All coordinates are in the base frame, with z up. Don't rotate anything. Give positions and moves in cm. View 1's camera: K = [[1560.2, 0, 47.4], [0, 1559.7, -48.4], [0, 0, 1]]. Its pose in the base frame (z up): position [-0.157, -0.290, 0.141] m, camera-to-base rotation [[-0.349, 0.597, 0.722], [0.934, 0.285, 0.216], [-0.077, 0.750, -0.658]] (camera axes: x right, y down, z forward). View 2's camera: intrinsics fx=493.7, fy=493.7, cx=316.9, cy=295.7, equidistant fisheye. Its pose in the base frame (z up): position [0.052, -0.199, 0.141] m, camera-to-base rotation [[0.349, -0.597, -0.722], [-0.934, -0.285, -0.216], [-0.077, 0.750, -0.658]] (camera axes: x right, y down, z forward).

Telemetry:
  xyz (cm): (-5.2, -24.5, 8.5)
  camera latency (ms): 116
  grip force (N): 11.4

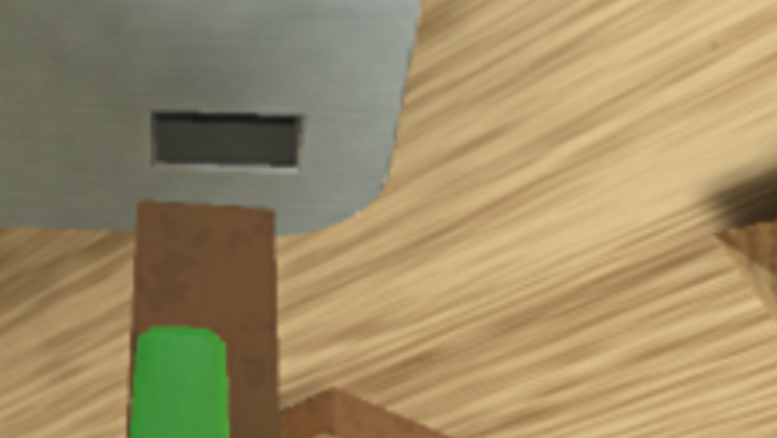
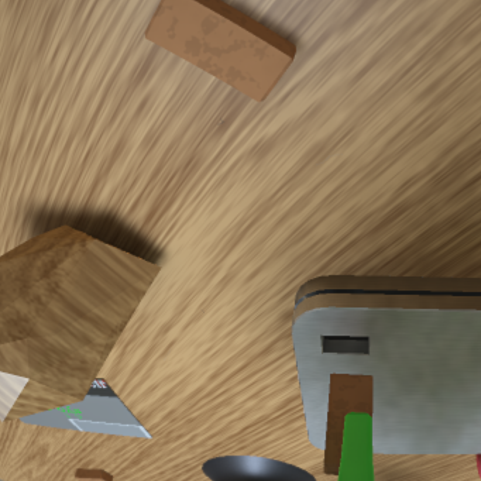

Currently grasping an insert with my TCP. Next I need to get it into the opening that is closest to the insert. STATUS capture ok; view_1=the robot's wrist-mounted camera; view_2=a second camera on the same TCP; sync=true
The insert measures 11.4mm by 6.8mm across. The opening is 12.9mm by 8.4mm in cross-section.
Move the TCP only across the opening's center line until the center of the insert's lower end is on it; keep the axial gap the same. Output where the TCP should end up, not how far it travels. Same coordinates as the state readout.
(-5.1, -24.2, 8.5)

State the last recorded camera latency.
116 ms
